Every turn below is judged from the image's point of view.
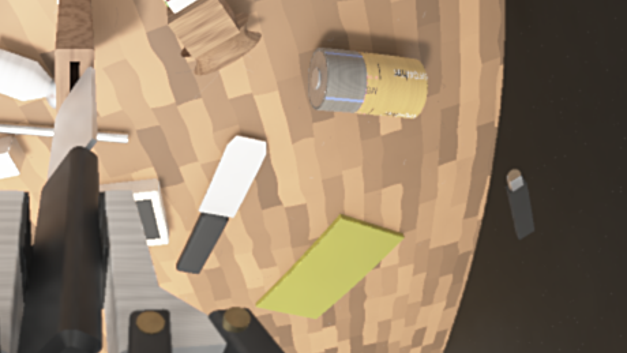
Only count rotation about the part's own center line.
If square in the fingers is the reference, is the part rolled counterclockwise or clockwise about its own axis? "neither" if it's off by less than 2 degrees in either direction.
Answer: clockwise
